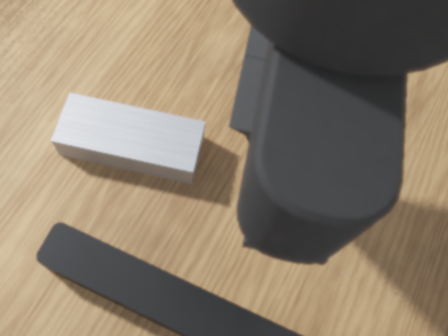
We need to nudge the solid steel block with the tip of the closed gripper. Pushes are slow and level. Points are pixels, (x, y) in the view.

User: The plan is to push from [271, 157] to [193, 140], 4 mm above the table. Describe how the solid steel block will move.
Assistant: It slides along with almost no turn.
